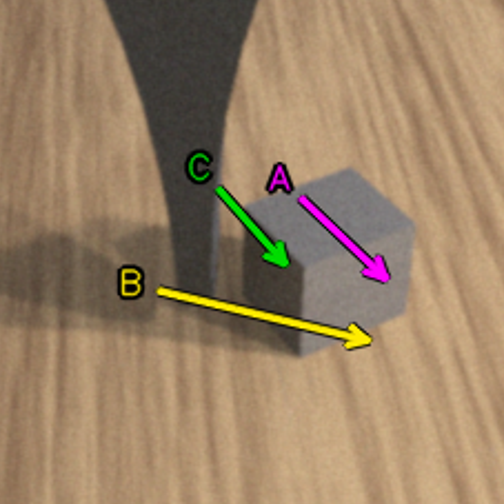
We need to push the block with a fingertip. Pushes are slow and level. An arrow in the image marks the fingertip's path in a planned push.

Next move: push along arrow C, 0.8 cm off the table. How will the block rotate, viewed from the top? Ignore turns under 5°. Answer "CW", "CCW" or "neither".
CCW
